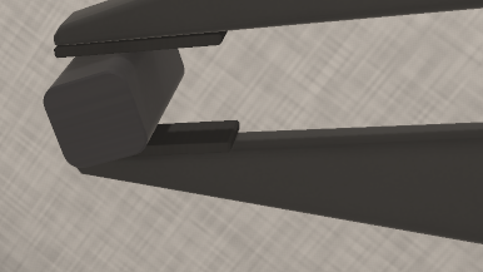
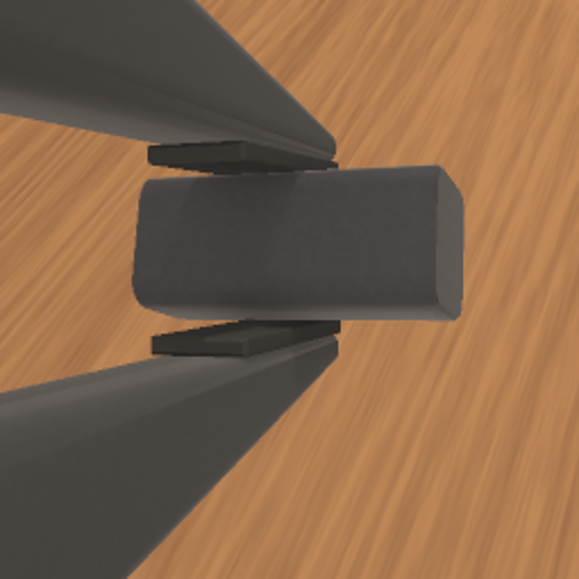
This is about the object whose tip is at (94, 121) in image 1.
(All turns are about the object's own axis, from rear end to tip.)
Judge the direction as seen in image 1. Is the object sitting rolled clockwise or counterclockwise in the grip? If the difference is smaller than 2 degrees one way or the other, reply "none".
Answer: Counterclockwise

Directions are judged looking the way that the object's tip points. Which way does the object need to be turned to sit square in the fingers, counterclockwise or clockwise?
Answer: Counterclockwise
